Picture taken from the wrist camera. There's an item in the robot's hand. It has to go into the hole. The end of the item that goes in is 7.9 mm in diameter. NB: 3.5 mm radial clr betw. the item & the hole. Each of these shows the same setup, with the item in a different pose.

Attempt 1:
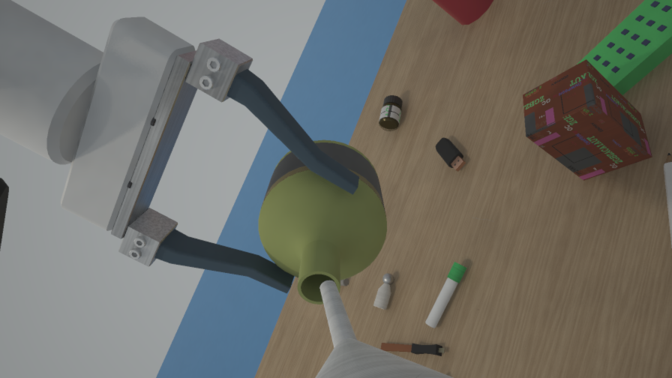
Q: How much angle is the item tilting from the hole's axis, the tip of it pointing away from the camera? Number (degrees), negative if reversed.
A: 1.3
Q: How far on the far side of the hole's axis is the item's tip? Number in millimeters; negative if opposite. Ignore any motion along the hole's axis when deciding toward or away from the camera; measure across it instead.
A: -7.7
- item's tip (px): (328, 286)
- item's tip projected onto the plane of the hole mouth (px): (328, 273)

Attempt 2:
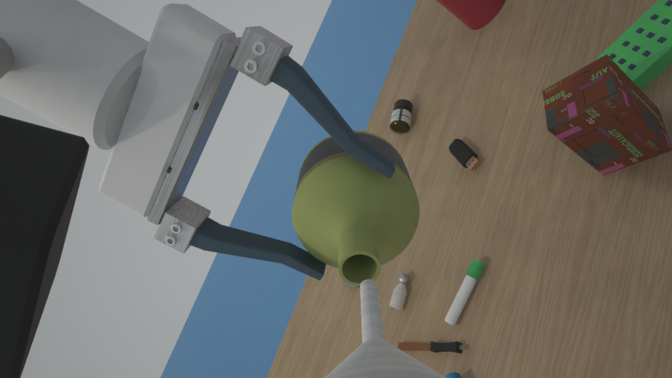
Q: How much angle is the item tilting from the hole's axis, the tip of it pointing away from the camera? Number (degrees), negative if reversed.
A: -0.2
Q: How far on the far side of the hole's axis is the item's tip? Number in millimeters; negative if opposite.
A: -0.3
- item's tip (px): (368, 285)
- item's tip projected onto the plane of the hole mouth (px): (366, 267)

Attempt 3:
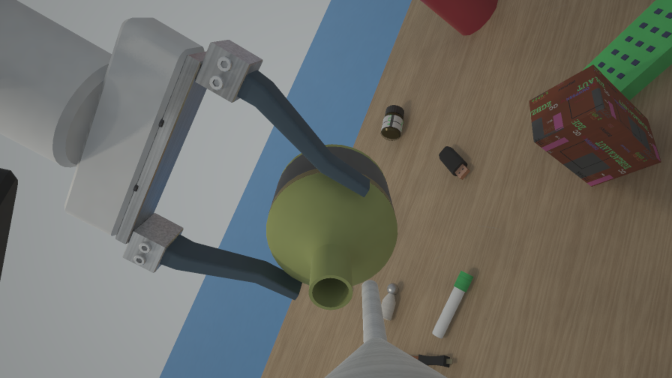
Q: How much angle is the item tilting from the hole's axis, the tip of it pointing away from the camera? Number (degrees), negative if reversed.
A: 0.0
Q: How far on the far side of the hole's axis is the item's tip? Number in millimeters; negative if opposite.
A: -4.0
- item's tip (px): (369, 286)
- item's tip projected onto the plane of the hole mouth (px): (369, 283)

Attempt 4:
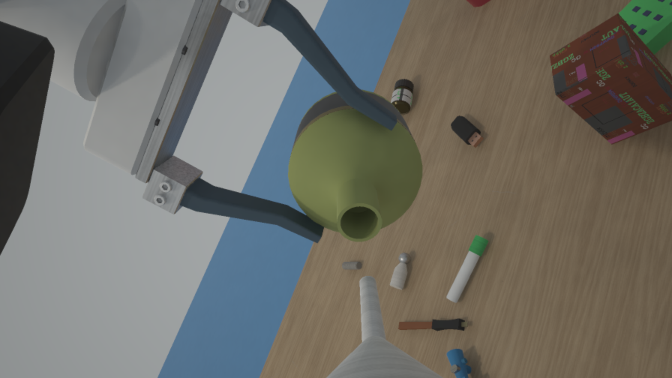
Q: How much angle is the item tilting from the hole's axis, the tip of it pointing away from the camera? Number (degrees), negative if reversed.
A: -1.6
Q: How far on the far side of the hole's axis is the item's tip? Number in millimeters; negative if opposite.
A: 20.0
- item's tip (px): (367, 282)
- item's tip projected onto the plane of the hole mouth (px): (365, 264)

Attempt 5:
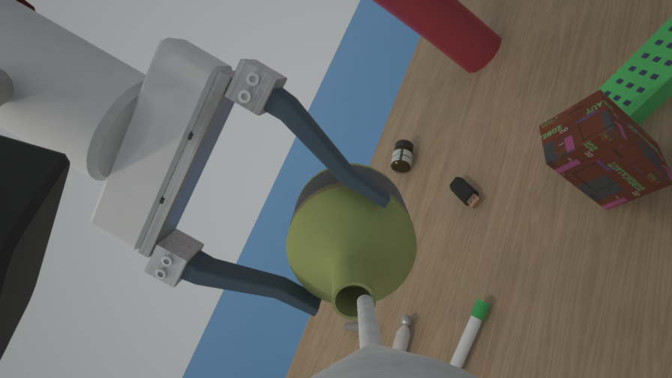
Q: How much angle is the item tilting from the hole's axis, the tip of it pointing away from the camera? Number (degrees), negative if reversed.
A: 1.7
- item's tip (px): (364, 301)
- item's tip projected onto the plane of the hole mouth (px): (364, 301)

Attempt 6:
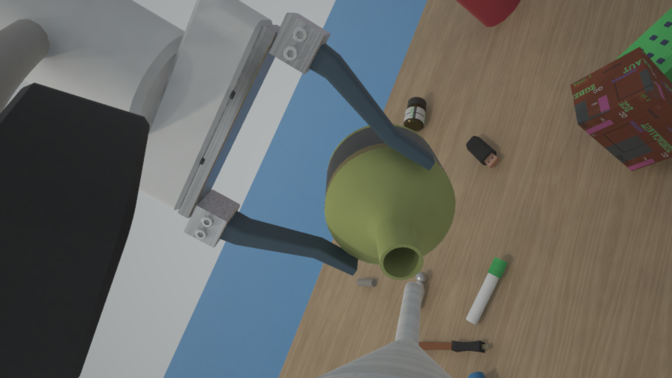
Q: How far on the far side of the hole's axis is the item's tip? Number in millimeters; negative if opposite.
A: 5.5
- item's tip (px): (413, 288)
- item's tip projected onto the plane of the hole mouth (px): (409, 272)

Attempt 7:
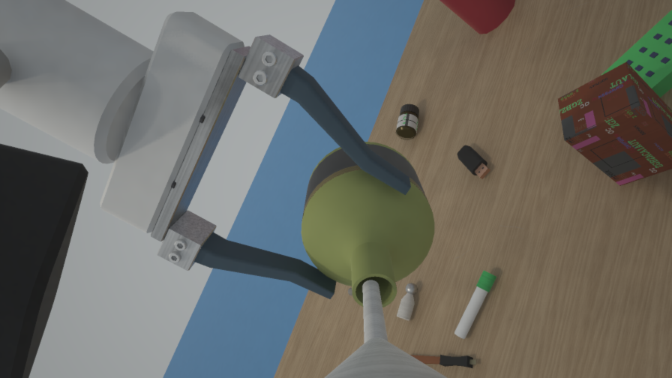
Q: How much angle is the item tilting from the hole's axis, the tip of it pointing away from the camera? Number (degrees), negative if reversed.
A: 0.0
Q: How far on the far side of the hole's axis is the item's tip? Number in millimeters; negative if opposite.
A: -2.8
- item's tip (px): (370, 286)
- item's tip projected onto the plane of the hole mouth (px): (370, 286)

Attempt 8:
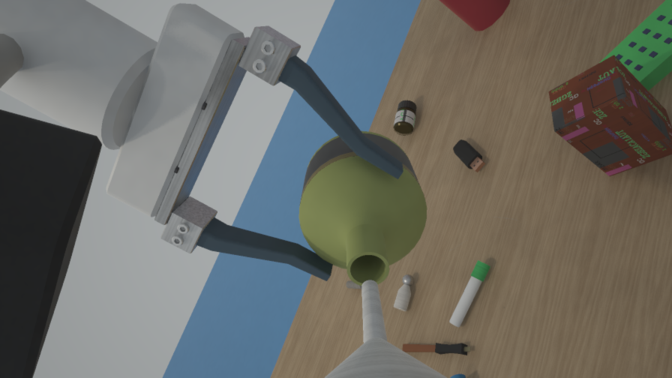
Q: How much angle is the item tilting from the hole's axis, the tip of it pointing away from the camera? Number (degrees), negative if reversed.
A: 0.0
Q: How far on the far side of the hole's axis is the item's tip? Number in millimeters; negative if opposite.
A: 0.0
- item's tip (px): (369, 286)
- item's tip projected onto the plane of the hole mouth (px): (368, 269)
